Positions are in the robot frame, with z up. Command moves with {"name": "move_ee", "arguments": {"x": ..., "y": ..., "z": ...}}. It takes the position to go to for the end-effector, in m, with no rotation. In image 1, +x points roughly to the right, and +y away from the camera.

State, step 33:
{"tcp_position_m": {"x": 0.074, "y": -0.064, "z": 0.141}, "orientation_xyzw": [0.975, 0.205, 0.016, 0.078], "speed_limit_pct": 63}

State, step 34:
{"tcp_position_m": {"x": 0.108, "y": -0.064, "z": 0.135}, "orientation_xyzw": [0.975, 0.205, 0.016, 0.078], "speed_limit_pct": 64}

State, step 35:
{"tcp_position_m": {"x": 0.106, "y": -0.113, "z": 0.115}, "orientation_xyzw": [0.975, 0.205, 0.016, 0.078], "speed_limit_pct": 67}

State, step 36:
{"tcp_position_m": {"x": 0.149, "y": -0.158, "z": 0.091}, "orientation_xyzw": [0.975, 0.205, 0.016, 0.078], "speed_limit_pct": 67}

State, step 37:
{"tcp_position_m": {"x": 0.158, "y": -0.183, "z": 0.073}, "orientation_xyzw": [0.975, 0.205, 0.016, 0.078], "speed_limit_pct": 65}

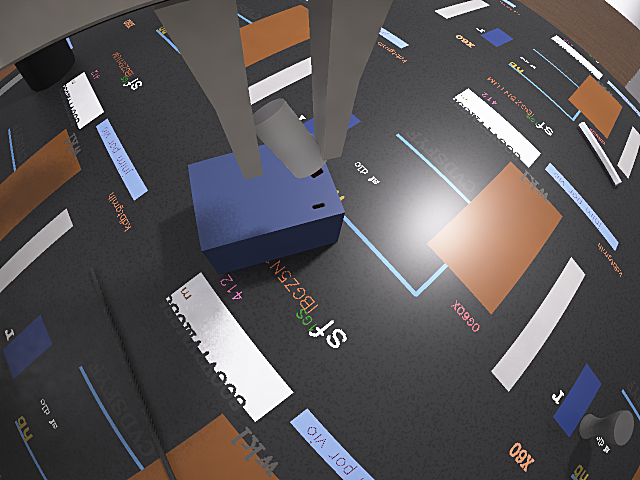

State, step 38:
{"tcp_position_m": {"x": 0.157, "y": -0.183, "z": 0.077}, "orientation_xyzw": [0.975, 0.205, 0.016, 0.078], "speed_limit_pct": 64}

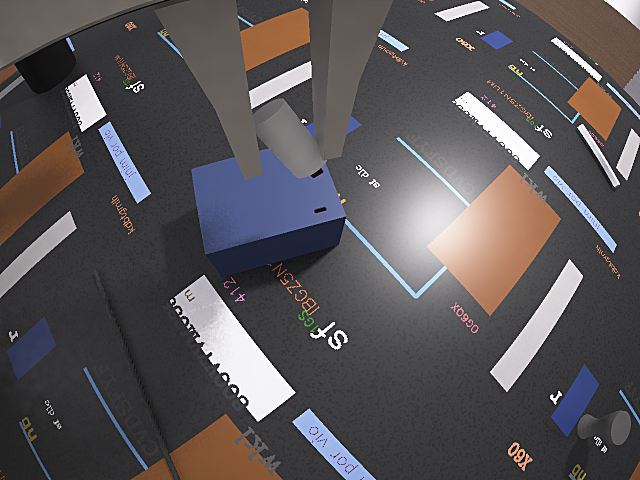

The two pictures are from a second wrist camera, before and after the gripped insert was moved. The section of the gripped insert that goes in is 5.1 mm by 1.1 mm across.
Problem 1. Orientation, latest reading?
[0.975, 0.205, 0.016, 0.078]
